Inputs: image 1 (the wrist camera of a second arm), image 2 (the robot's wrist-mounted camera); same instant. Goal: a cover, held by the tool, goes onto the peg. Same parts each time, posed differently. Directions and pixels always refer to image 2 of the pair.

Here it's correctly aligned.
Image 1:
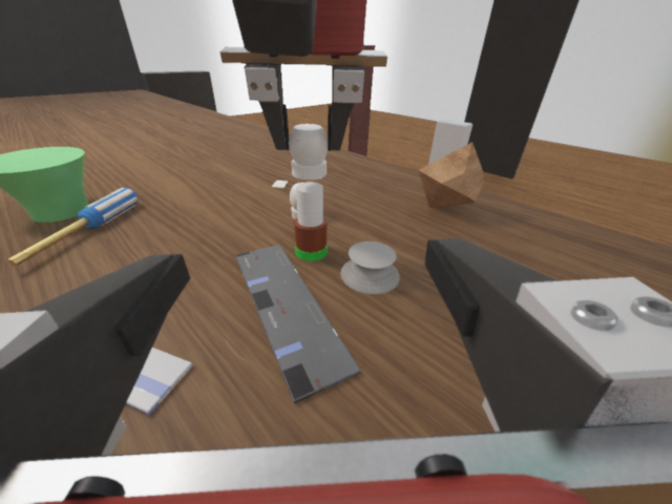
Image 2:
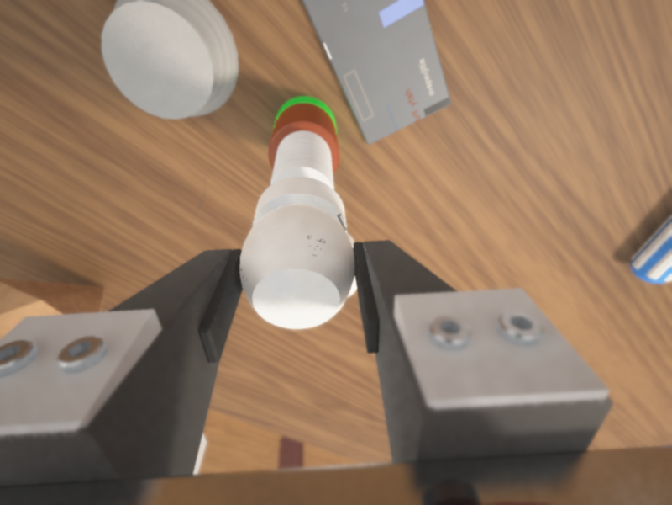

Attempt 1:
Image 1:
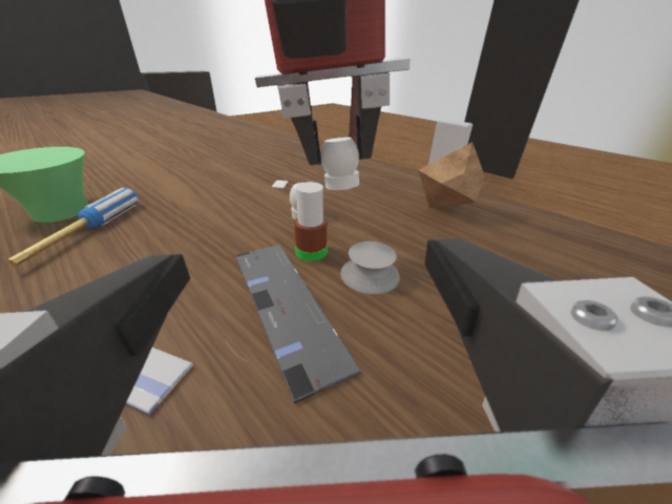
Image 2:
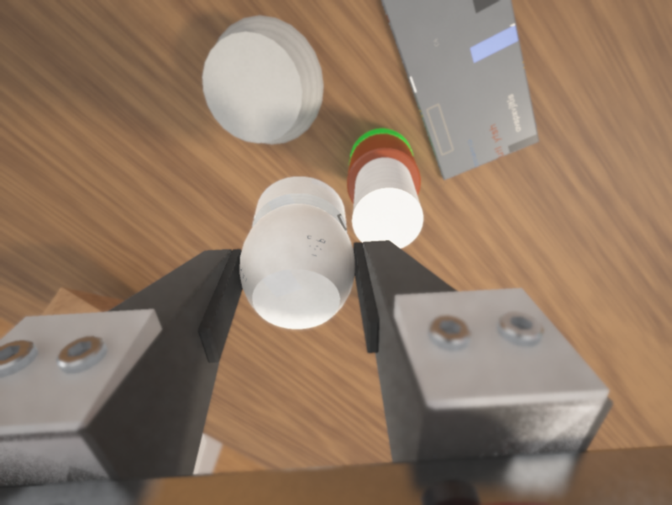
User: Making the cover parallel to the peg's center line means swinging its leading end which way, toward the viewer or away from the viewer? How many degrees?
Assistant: Away, 7°
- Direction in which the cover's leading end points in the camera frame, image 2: [-0.04, -0.64, 0.77]

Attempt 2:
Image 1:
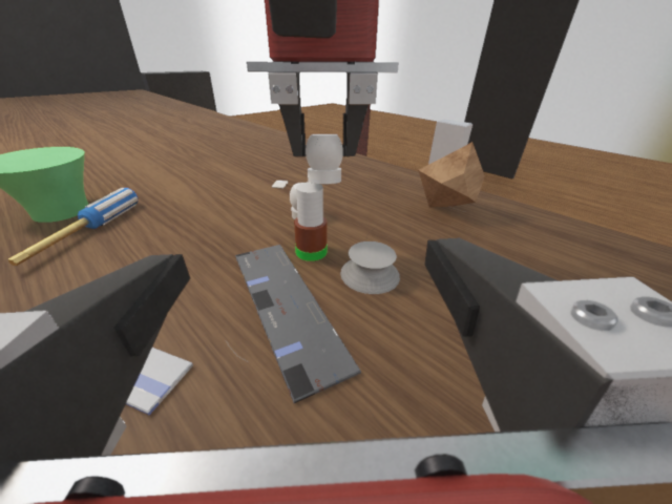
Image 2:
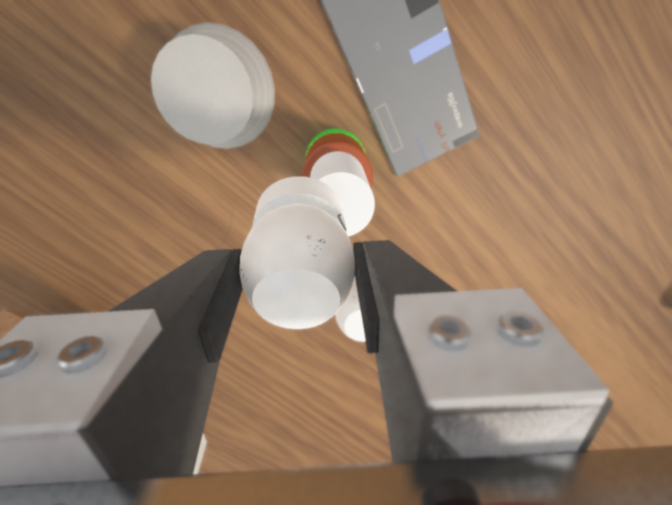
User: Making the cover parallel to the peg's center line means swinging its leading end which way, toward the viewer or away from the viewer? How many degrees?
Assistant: Away, 12°
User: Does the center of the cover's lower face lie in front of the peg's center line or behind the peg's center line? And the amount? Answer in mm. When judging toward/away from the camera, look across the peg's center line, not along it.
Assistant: Behind, 1.7 mm
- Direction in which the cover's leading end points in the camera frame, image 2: [-0.04, -0.64, 0.77]

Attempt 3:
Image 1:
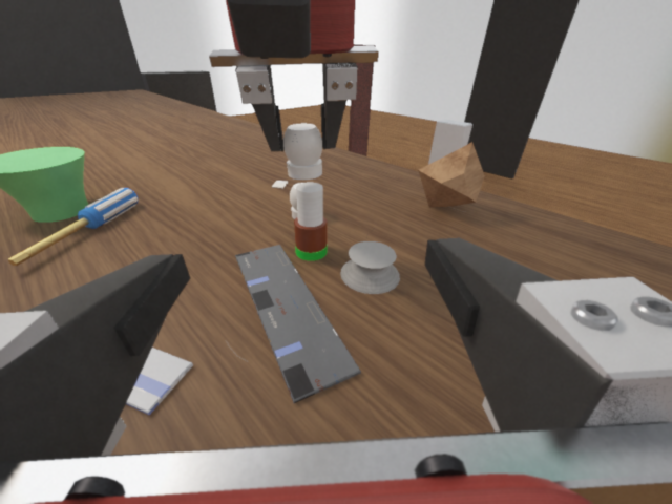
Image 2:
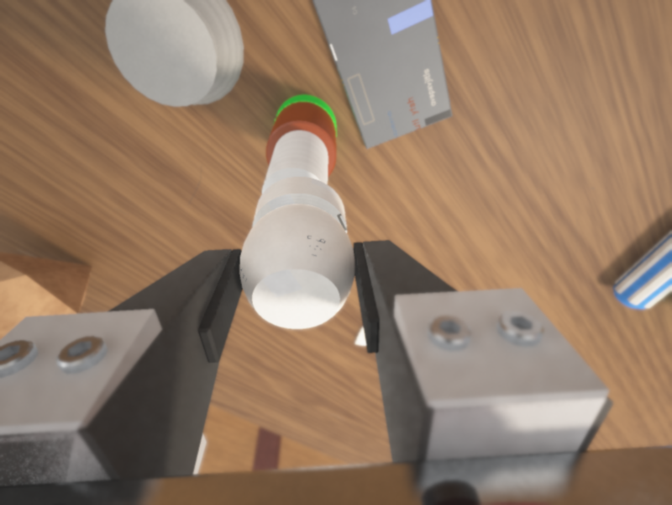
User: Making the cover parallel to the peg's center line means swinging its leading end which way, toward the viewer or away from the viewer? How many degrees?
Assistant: Toward, 1°
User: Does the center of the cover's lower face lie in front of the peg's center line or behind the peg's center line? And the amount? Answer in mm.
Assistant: In front, 1.1 mm
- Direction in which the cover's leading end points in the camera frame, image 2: [-0.04, -0.64, 0.77]

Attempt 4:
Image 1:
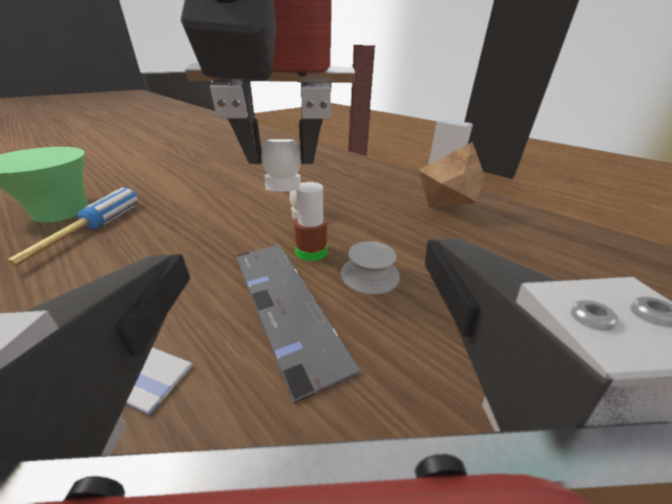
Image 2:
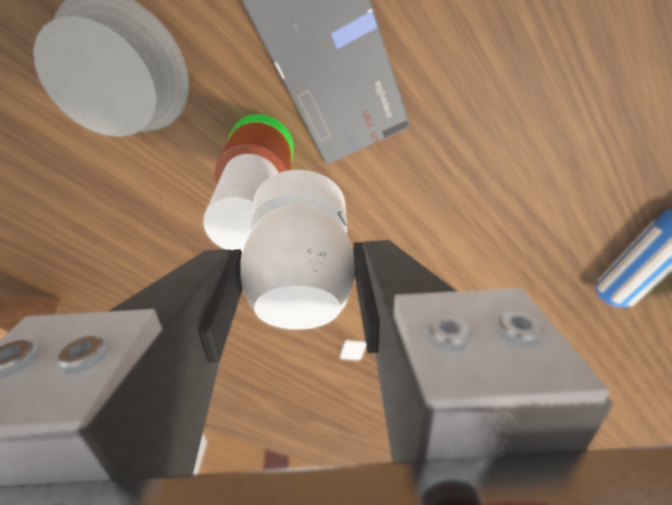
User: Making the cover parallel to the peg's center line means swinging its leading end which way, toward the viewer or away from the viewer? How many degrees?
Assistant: Away, 10°
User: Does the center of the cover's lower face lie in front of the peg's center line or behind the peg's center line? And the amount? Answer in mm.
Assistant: In front, 12.9 mm
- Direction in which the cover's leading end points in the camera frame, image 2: [-0.05, -0.77, 0.63]
